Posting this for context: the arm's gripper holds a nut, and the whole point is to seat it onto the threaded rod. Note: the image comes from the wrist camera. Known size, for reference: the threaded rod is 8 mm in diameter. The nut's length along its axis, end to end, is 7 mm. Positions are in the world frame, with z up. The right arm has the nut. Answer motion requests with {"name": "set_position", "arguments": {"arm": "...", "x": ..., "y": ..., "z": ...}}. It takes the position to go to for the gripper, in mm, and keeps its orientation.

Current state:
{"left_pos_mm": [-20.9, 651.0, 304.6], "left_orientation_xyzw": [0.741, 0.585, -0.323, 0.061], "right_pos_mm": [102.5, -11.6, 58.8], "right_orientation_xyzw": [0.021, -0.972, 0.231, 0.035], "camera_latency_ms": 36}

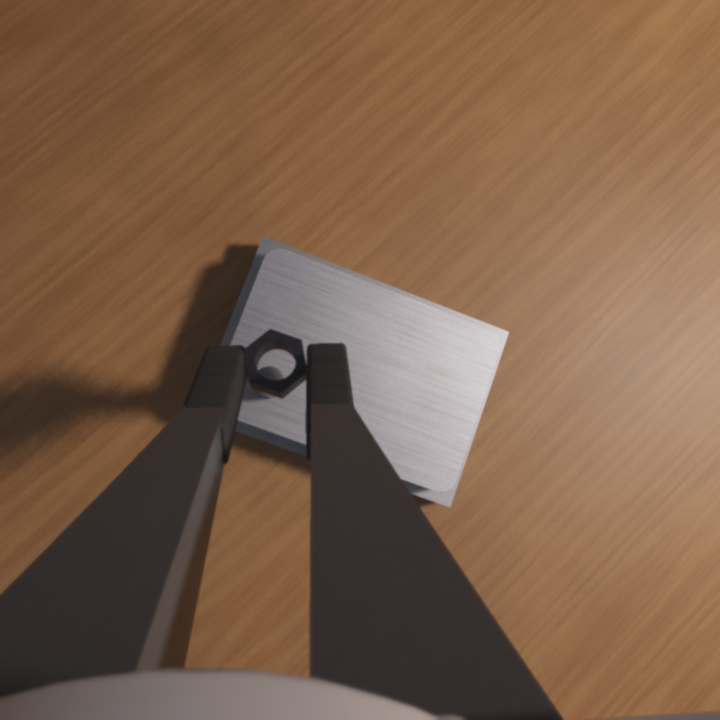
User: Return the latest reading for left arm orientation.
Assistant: [0.741, 0.585, -0.323, 0.061]
